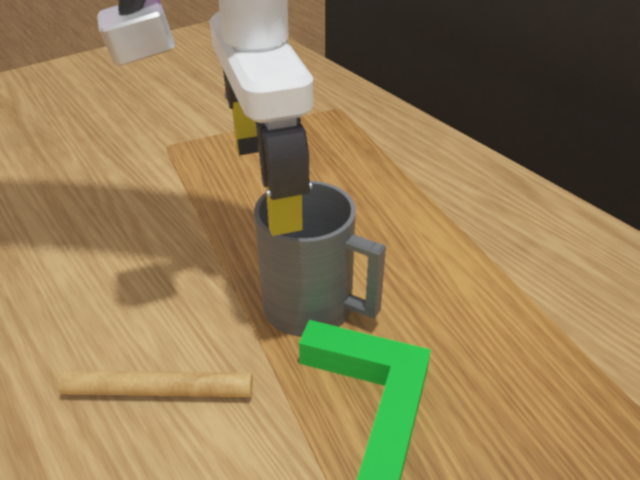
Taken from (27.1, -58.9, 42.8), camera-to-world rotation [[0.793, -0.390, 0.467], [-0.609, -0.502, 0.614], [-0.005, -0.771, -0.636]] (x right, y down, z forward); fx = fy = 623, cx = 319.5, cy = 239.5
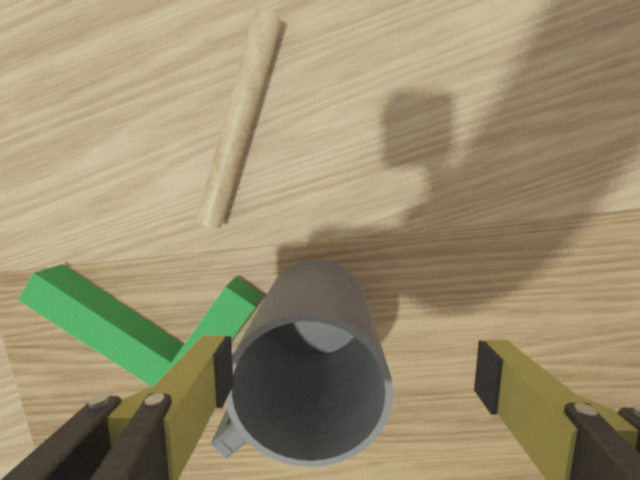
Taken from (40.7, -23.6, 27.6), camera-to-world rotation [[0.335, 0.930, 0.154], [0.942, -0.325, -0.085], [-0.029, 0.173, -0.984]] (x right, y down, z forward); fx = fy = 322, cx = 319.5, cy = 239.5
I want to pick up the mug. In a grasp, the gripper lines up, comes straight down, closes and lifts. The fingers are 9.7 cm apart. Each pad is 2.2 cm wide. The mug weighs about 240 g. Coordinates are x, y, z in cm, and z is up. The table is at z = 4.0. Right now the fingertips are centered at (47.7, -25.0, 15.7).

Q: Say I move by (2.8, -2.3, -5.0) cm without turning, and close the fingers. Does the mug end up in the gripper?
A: Yes.
